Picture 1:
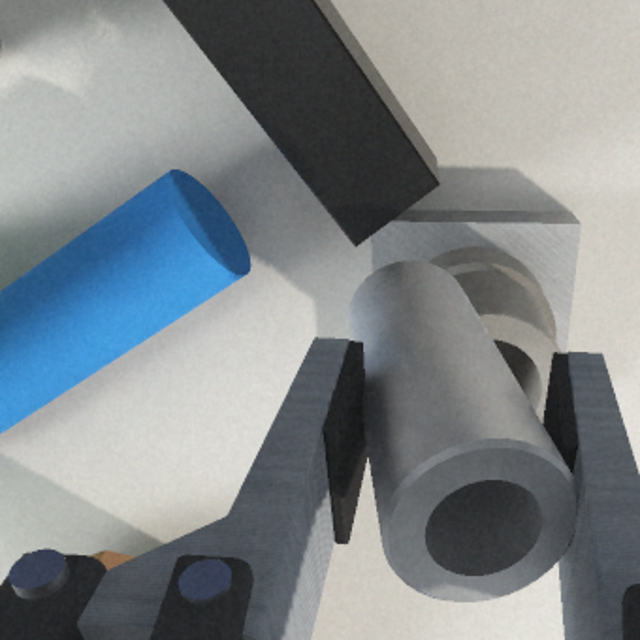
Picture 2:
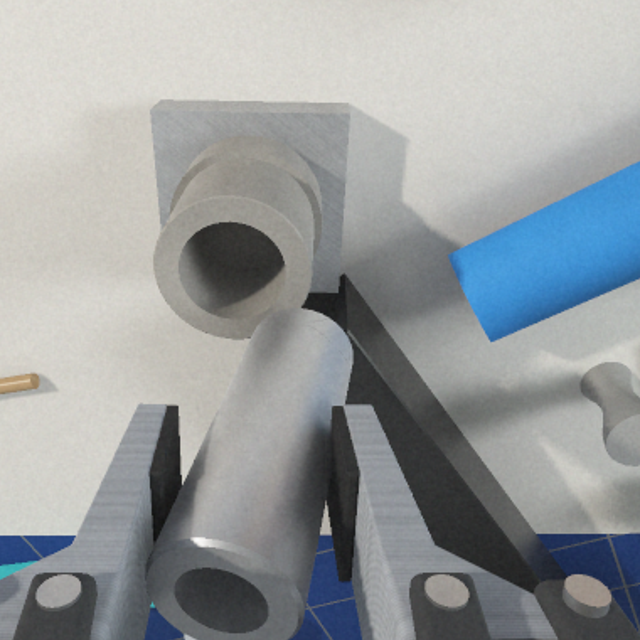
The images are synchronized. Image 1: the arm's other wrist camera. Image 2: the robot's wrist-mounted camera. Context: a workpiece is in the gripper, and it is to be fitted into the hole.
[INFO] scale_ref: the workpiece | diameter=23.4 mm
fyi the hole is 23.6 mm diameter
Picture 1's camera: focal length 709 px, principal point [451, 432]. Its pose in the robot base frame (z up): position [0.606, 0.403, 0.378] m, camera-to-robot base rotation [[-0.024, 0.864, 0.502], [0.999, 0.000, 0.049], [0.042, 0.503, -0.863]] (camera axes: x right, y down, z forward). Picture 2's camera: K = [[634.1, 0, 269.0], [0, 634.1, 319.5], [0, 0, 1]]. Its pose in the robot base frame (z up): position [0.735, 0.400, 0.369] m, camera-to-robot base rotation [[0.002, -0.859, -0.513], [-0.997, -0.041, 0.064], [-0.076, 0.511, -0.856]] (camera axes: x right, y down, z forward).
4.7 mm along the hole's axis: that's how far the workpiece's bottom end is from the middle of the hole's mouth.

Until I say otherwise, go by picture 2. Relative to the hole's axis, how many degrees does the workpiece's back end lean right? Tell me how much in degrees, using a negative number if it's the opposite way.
-8
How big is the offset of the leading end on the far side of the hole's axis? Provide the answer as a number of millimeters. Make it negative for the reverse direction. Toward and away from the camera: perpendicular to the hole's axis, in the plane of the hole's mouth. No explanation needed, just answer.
15
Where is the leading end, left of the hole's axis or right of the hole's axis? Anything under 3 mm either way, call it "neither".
right
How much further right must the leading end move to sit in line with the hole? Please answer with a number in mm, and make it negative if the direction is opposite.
-18
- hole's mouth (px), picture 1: [485, 391]
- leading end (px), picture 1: [409, 321]
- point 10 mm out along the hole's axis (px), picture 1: [489, 414]
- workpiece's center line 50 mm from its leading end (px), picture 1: [460, 463]
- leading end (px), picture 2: [301, 353]
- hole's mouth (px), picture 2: [232, 272]
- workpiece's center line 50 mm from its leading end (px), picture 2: [245, 525]
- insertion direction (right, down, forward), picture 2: [0.08, -0.51, 0.86]
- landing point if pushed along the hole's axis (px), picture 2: [301, 342]
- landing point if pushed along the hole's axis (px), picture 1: [409, 312]
